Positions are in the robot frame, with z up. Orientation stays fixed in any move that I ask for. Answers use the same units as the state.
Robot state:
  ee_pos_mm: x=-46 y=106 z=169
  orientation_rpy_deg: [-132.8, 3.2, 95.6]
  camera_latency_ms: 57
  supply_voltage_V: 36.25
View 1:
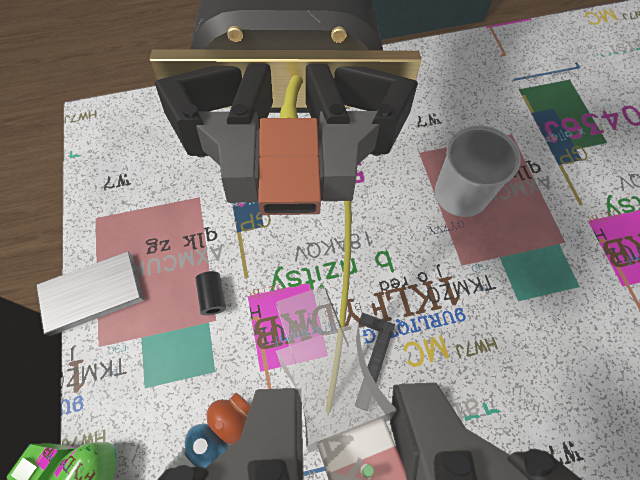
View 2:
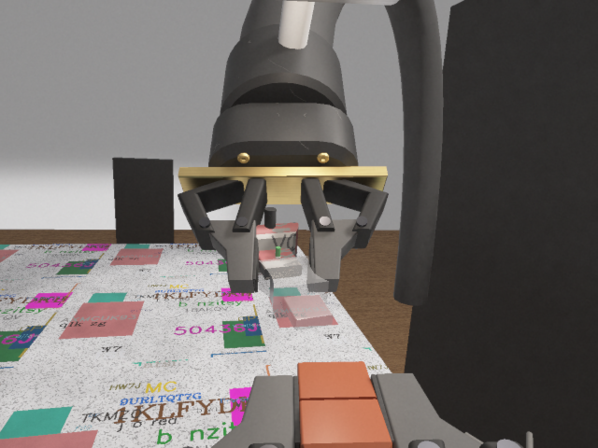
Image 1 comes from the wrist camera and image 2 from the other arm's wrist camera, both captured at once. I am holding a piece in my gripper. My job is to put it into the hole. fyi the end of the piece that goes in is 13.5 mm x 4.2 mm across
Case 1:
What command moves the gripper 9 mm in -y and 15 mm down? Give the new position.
x=-46 y=97 z=154
